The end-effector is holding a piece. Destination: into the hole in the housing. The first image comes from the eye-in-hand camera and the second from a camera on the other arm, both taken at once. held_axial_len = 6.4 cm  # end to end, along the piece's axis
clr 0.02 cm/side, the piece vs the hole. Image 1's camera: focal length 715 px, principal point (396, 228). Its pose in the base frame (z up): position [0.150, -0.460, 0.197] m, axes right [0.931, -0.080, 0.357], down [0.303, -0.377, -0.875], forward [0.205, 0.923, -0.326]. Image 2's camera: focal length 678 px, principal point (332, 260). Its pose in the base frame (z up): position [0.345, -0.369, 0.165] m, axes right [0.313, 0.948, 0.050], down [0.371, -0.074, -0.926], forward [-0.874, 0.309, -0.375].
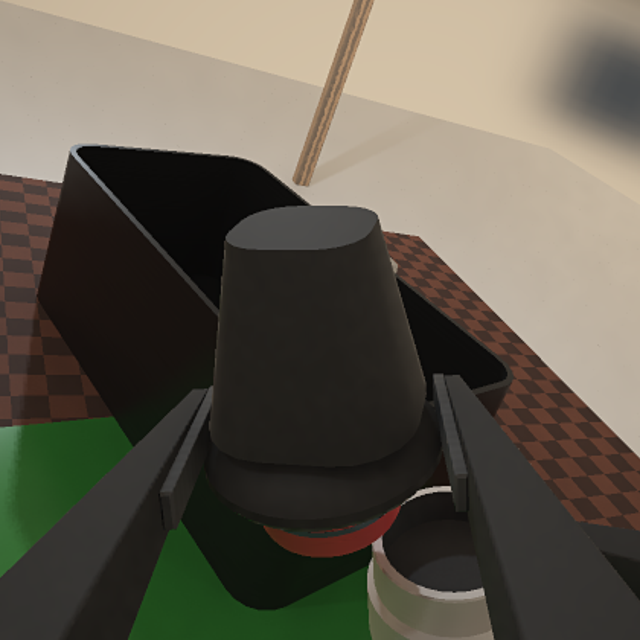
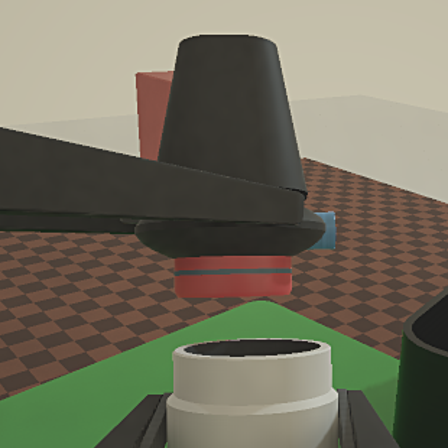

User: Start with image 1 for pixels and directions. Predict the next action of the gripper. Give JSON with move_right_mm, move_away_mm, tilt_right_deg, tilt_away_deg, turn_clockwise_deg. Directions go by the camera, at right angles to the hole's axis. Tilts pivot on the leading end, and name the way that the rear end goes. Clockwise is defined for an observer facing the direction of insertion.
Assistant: {"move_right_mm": 25.5, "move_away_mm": 1.0, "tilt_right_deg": 2, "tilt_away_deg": 0, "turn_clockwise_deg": 0}
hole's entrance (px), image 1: (450, 537)
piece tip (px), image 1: (332, 506)
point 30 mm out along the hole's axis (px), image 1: (450, 420)
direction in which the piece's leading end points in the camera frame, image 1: [0.05, 0.94, 0.32]
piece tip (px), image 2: (234, 295)
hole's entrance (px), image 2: (253, 347)
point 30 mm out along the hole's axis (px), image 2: (251, 212)
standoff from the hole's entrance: 10.3 mm
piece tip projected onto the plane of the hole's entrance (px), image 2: (234, 335)
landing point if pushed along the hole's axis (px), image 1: (334, 545)
